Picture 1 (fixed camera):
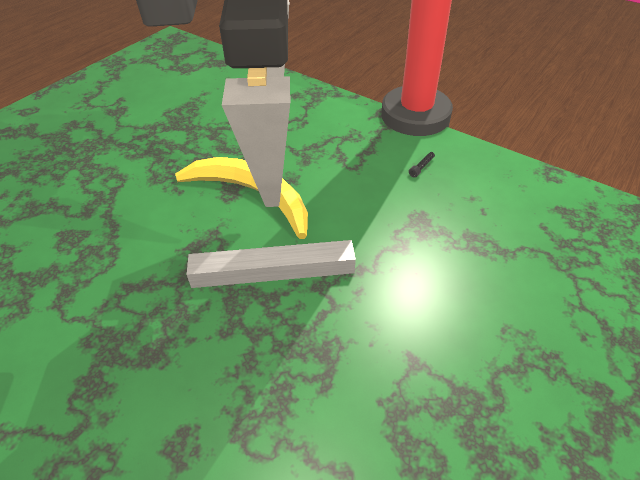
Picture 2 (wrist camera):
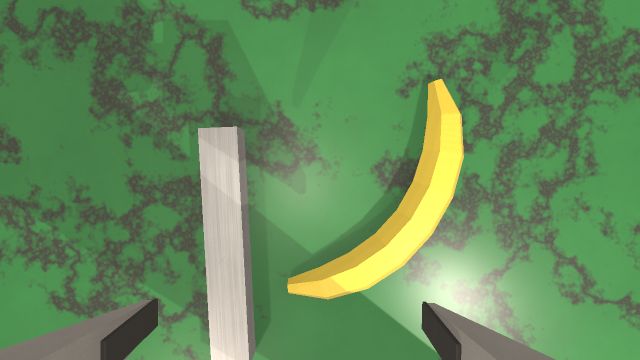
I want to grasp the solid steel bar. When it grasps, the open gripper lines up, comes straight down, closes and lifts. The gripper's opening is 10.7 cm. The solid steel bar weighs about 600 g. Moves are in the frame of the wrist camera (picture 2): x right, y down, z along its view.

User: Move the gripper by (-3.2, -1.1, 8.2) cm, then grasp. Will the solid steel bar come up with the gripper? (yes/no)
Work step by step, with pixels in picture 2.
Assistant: Open fingertips: (172, 244) and (333, 246)
Their height above the table: 1.1 cm
Way in: clear.
The fingers overlap it by 1.0 cm from their tips.
Width at the pads: 2.4 cm
Once gripped, the pads press on it head-on.
Weight: about 600 g
Center of mass: (228, 245), 0.1 cm horizontally from the middle of where it's gripped
The pads can hold that.
Answer: yes
